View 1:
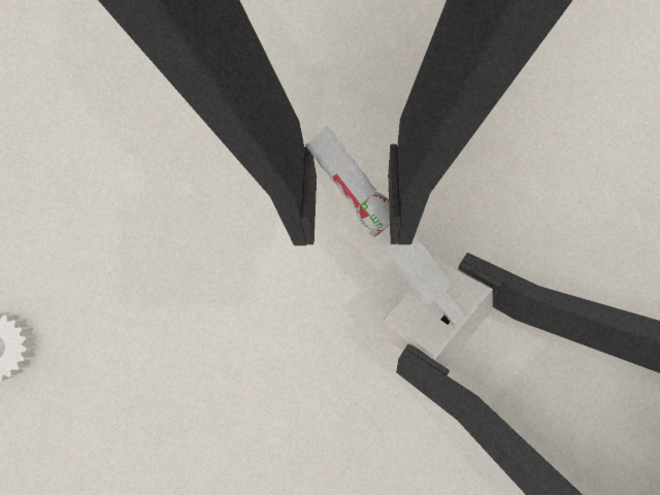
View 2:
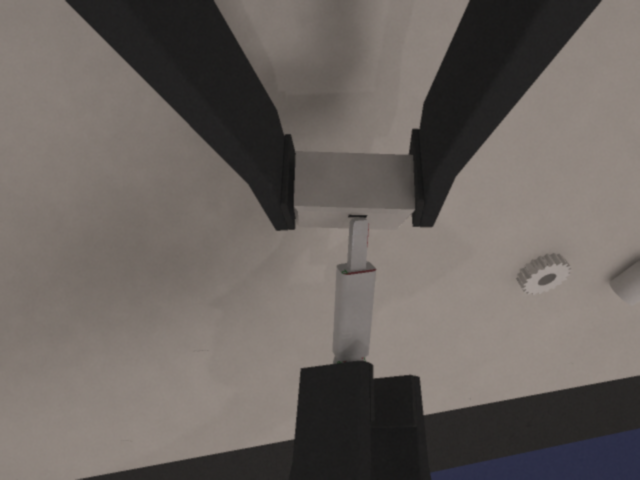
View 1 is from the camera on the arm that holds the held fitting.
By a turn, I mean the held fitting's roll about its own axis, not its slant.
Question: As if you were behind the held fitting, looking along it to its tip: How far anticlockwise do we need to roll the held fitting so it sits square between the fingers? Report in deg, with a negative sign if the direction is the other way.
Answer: -18
